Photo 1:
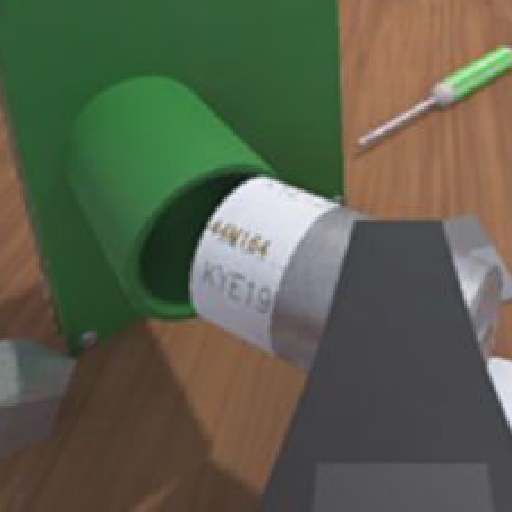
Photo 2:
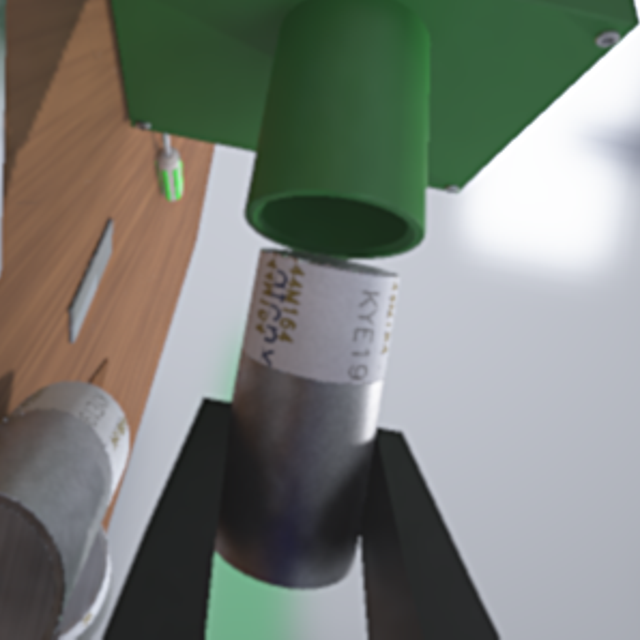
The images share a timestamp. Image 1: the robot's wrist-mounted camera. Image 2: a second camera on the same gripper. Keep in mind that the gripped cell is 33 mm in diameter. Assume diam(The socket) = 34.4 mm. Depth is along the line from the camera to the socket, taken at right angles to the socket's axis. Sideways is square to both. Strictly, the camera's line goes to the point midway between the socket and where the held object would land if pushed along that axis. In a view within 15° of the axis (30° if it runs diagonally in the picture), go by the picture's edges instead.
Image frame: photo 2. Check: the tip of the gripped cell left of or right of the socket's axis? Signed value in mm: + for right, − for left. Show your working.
Tip at (329, 260), socket at (332, 229)
Gap along the axis ≈ 6.1 mm
Pushed straight in, it lands at (331, 235)
Its miss has a component of 0.1 px left
Scale that way ≈ 4.24 px/mm
Offset = 0.1 / 4.24 = 0.0 mm
So: 0.0
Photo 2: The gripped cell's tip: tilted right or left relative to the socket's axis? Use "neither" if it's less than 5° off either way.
neither
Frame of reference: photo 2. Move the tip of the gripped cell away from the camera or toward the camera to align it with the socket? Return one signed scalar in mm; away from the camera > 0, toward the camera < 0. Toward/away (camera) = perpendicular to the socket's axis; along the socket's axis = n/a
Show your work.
Photo 2: tip at (329, 260), socket at (332, 229)
Photo 1: tip at (240, 246), socket at (214, 242)
Let g be the gap along the axis, d the offset away from photo 2's camera, and s the offset to the right in photo 2
s ≈ 0.0 mm
In photo 2 it looks 7.2 mm out along the axis: 0.93 g + 0.36 d = 7.2
In photo 1 it looks 4.1 mm across the axis (right is positive): 0.99 d + 0.17 s = 4.1
Solving: g = 6.1 mm, d = 4.1 mm
So: -4.1
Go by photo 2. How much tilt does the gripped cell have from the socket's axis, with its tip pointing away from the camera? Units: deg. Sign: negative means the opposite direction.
-22
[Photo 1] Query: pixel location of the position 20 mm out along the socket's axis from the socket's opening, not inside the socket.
(252, 294)
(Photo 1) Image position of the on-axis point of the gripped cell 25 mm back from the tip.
(326, 284)
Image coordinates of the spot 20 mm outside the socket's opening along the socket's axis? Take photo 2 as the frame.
(323, 316)
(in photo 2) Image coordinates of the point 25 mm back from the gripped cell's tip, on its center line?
(310, 370)
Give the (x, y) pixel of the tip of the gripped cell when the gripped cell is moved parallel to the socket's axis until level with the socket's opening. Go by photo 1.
(229, 231)
